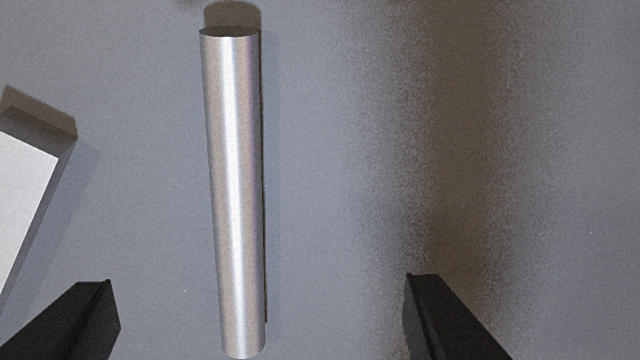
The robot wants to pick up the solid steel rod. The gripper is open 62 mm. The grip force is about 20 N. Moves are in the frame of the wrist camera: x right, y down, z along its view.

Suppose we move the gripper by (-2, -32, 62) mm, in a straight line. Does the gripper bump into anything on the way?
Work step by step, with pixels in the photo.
Path of the gripper's tip: (261, 300) to (274, 163)
Height above the table: 115 mm to 45 mm
Nothing is in the way.
Answer: No

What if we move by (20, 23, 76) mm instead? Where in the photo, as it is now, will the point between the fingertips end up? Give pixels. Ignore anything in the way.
(340, 317)

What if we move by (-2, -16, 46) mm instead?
(270, 212)
